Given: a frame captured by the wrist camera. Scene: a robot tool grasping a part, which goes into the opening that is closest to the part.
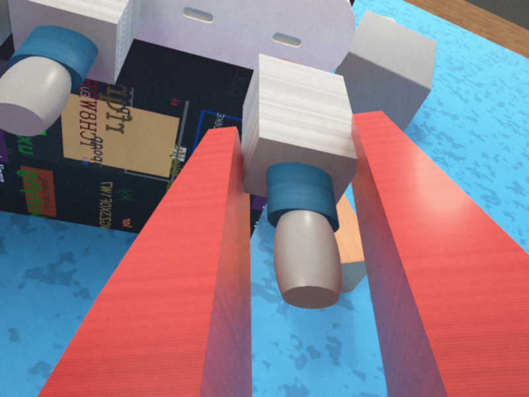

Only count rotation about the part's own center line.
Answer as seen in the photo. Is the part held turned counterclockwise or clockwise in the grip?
clockwise

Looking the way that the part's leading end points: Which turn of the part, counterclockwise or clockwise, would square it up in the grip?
counterclockwise

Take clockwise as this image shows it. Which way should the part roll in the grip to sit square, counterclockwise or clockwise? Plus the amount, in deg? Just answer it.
counterclockwise, 24 deg
